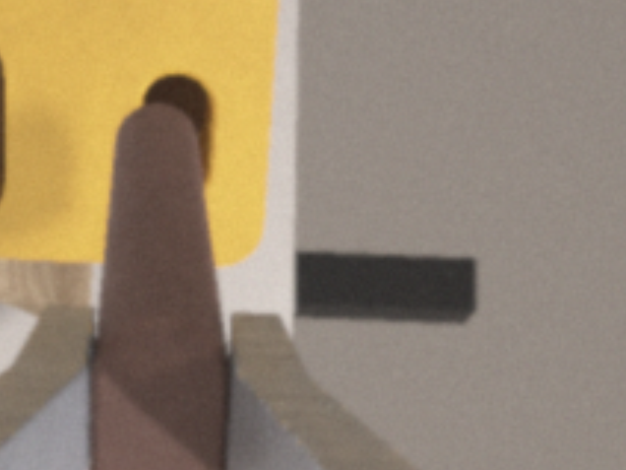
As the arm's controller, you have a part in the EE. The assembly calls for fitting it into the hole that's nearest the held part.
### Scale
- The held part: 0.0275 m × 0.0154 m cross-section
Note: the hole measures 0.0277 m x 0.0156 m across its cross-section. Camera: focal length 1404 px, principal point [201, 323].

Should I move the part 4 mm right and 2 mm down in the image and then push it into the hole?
Yes. It's already straight, so go ahead.
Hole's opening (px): [175, 138]
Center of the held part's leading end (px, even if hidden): [154, 175]
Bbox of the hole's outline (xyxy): [138, 74, 212, 199]
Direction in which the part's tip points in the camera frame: [-0.04, -0.35, 0.94]
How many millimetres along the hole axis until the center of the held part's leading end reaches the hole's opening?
Can't tell exactly when looking along the axis: roughly 14 to 46 mm. A look from the side would help.
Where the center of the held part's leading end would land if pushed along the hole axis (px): [158, 128]
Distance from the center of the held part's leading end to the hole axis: 4 mm
